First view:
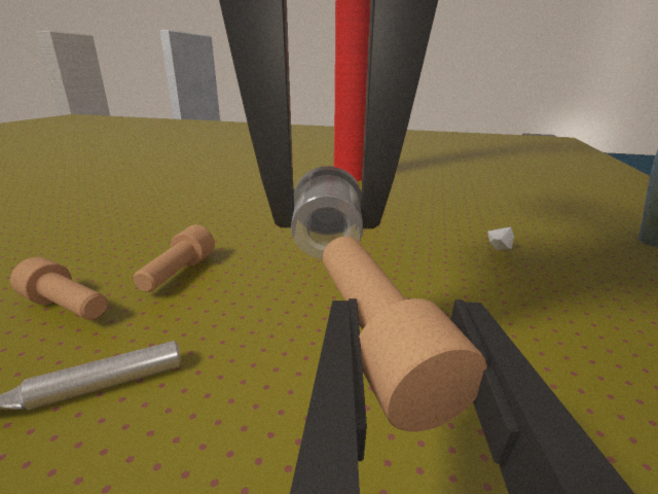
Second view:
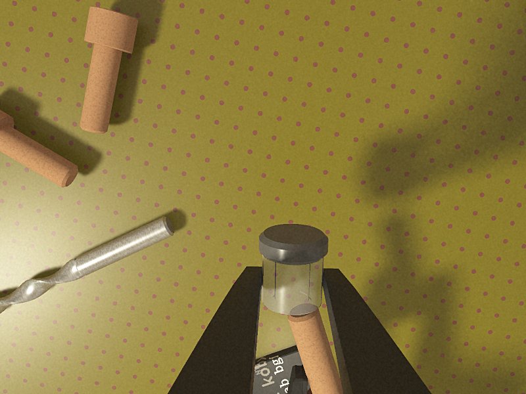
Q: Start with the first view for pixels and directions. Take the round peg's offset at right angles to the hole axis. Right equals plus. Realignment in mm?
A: -4.8 mm

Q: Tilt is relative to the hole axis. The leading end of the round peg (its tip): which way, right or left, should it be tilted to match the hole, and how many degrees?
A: Right, 18°

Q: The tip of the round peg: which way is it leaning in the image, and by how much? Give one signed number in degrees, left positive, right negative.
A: 18°

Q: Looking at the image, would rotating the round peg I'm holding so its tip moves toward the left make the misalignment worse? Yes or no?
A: Yes

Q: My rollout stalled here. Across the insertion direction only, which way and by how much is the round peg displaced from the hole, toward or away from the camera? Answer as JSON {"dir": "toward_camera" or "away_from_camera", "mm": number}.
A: {"dir": "away_from_camera", "mm": 5.5}

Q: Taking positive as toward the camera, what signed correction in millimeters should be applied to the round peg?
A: +5.5 mm
